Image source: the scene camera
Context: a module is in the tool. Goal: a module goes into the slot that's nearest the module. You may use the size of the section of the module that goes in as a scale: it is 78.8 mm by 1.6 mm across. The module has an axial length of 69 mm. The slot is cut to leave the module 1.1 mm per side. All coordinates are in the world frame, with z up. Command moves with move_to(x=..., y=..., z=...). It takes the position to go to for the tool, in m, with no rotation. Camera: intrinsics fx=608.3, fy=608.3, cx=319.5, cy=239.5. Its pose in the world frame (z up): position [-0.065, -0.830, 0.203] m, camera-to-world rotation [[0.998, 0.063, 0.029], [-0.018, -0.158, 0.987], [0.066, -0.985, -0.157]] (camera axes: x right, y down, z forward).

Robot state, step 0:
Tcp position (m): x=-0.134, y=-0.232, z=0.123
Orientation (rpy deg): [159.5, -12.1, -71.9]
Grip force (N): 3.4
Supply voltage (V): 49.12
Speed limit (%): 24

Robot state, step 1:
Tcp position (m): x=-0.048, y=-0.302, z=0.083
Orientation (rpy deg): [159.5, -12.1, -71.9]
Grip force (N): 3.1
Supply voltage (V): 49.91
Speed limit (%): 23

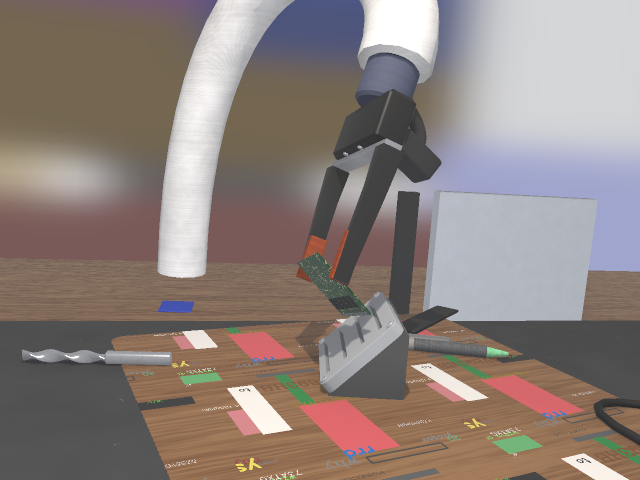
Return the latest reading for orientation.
[159.5, -12.1, -71.9]

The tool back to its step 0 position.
move_to(x=-0.134, y=-0.232, z=0.123)
